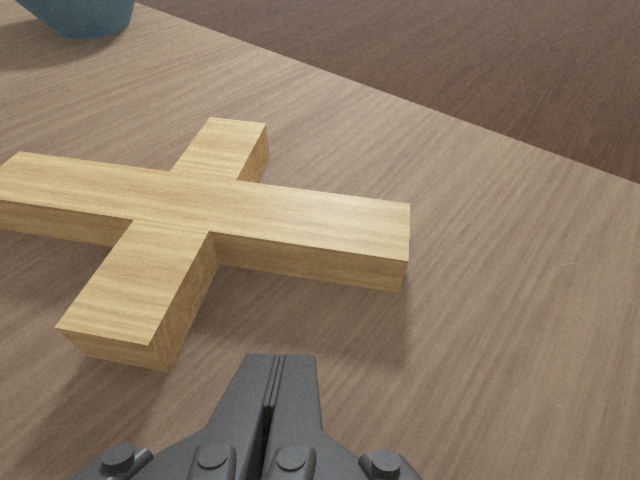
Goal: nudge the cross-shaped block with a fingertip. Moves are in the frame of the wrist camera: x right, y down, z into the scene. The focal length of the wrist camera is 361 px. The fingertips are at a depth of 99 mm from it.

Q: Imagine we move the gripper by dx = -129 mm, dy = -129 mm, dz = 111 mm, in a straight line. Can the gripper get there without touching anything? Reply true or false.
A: false
